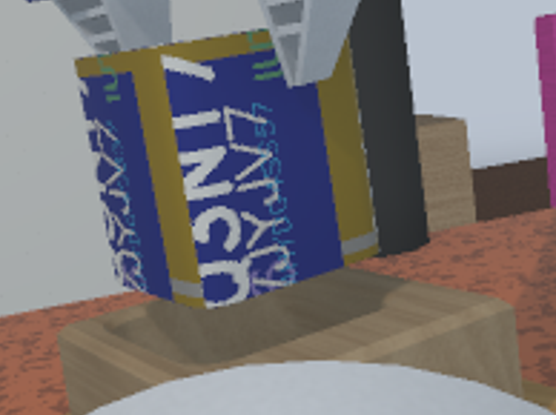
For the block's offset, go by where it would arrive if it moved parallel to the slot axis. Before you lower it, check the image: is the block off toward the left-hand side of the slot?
No

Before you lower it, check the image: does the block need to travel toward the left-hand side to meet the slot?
Yes

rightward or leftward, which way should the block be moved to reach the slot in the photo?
leftward
